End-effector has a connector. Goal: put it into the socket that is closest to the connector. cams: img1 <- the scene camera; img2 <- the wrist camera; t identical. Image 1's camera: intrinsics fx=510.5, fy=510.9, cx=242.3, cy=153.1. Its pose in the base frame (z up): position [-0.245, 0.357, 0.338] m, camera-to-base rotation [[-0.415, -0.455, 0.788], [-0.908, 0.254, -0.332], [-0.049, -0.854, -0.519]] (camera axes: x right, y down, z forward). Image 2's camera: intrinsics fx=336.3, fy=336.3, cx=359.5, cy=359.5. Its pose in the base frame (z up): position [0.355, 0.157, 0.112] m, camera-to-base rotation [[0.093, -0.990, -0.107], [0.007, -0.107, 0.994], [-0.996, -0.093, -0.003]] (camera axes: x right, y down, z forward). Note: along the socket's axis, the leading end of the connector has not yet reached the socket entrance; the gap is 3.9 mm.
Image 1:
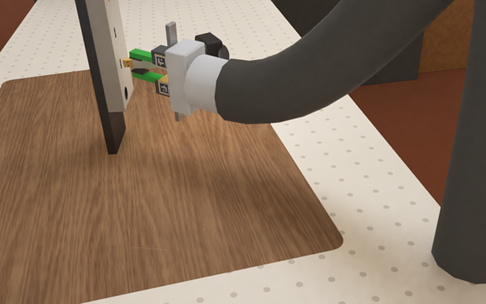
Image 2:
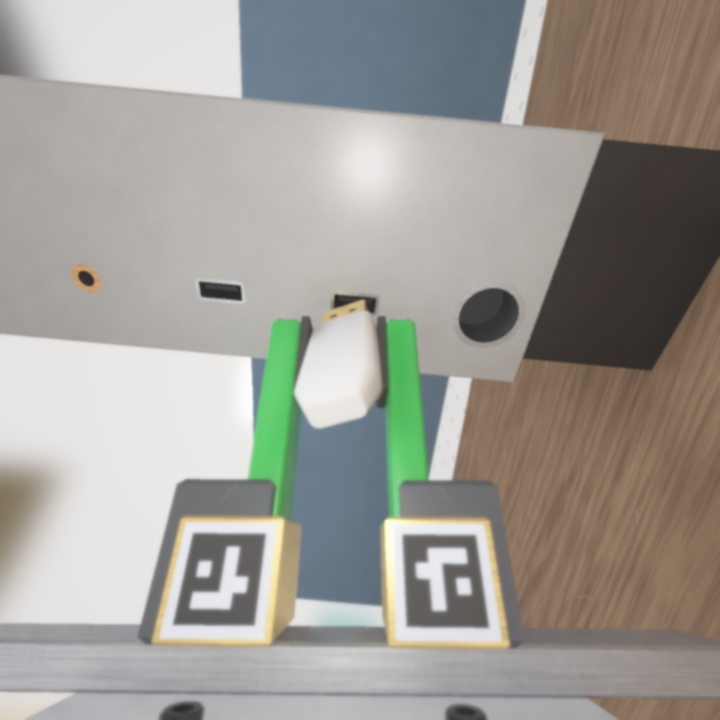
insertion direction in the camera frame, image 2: [0.04, -0.49, 0.87]
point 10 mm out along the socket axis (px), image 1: [128, 63]
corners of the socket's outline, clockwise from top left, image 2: [334, 293], [376, 297], [375, 313], [333, 309]

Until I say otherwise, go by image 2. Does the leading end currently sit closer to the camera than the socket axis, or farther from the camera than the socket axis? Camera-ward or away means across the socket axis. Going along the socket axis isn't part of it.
farther
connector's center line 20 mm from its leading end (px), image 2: [343, 344]
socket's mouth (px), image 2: [354, 303]
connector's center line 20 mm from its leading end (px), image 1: [139, 62]

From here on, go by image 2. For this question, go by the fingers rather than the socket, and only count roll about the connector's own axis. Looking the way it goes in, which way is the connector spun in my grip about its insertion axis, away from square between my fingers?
Counterclockwise

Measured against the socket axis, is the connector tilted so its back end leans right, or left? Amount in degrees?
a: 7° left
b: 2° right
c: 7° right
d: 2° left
b

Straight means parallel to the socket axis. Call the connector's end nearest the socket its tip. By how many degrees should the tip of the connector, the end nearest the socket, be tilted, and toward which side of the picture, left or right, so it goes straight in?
2° to the right
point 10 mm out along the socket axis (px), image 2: [352, 316]
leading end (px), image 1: [123, 62]

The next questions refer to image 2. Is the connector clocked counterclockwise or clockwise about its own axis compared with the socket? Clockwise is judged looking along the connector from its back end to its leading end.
counterclockwise

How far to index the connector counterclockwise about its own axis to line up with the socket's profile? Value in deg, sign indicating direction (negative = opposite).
-24
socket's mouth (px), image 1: [120, 63]
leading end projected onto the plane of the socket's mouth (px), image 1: [120, 62]
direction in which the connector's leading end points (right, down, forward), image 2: [0.00, -0.49, 0.87]
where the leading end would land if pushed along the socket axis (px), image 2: [347, 308]
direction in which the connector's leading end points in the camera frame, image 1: [-1.00, 0.02, -0.02]
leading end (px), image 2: [346, 312]
